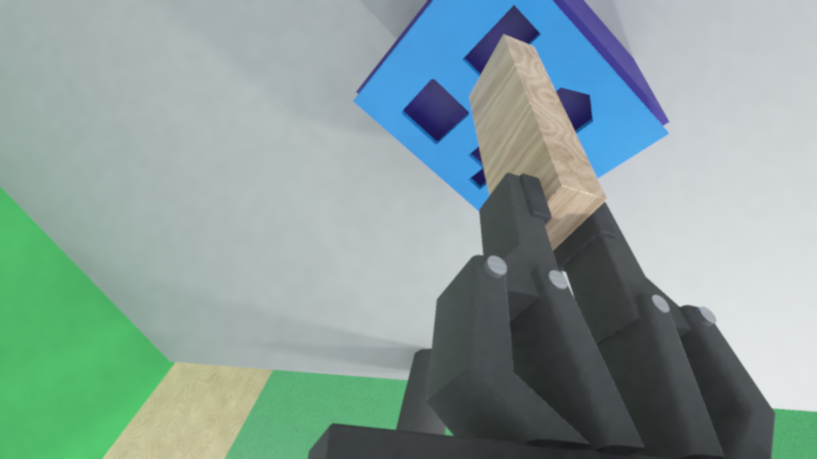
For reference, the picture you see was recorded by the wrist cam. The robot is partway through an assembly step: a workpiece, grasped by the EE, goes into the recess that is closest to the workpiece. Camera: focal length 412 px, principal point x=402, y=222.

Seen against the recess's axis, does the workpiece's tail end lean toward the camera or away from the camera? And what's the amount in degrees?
away, 8°
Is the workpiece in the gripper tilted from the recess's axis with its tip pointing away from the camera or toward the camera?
toward
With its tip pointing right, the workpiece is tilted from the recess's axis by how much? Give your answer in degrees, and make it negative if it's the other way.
-15
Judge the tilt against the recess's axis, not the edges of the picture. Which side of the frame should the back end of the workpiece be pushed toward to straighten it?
Left
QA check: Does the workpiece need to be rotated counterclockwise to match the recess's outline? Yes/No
No
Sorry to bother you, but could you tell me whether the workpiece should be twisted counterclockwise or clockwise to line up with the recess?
Clockwise
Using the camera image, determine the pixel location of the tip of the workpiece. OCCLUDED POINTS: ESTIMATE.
x=499, y=72
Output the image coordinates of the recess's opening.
x=500, y=47
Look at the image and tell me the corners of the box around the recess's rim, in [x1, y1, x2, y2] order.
[462, 4, 541, 84]
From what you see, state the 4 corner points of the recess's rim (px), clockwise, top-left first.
x=514, y=4, x=541, y=34, x=488, y=84, x=462, y=59
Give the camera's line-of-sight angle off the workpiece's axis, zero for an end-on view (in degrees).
31°
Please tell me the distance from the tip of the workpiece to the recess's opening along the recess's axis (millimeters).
36 mm
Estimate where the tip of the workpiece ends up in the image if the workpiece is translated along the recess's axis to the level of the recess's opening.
x=504, y=48
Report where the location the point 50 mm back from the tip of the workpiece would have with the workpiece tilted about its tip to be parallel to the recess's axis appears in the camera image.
x=490, y=121
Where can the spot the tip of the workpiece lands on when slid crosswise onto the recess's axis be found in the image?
x=494, y=71
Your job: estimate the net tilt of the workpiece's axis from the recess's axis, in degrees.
17°
